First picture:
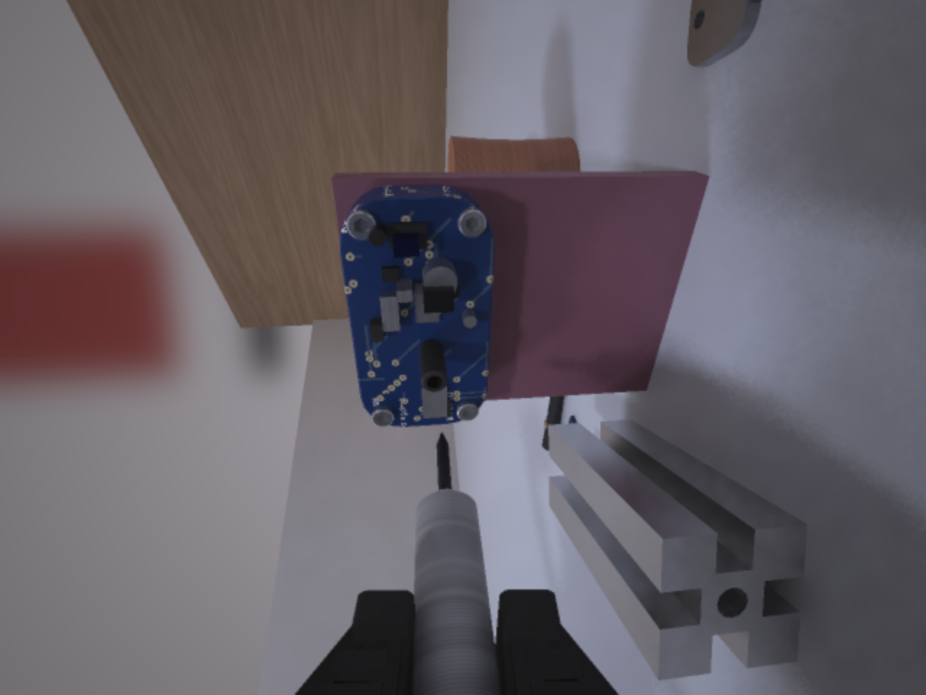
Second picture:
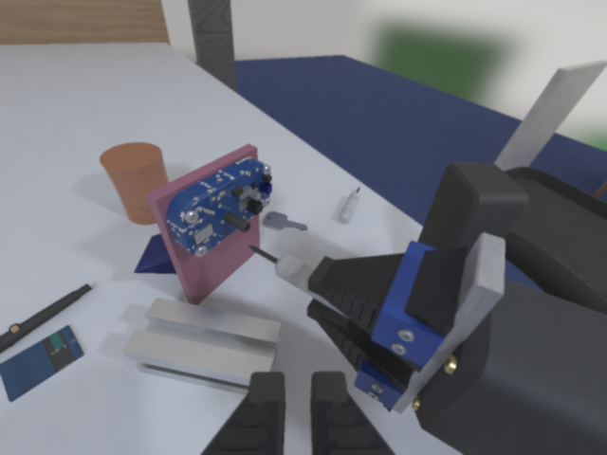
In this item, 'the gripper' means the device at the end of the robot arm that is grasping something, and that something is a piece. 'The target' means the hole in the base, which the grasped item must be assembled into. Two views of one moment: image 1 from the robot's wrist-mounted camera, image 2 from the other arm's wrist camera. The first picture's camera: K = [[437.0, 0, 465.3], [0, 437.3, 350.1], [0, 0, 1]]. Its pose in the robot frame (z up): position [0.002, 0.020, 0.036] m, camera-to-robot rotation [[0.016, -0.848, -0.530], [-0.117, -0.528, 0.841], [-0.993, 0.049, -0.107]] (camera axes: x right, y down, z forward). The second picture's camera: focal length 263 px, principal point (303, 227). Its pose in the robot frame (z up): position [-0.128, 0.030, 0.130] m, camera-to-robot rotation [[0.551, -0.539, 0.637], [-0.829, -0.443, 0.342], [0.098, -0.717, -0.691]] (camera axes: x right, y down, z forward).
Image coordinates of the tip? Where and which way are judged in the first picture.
(441, 432)
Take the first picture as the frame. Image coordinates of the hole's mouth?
(434, 382)
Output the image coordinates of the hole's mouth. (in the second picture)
(247, 227)
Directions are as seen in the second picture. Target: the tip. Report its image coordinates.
(248, 245)
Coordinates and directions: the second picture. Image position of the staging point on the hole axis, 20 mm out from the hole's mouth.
(277, 245)
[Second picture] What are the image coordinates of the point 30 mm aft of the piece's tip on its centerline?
(298, 274)
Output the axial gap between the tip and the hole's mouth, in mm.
7.9 mm
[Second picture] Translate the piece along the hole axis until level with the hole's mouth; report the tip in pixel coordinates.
(236, 237)
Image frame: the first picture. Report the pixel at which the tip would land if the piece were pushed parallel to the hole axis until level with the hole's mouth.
(439, 409)
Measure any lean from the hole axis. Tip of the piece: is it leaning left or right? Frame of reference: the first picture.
Right.
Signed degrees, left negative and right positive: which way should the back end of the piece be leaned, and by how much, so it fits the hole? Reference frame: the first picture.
+2°
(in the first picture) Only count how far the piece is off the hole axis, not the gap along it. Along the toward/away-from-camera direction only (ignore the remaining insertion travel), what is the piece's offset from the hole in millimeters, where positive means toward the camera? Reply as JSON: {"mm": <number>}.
{"mm": -8.1}
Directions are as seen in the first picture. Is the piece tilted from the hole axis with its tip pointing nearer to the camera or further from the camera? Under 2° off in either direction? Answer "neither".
neither
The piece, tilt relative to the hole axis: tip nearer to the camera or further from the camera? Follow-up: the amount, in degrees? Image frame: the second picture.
further, 1°
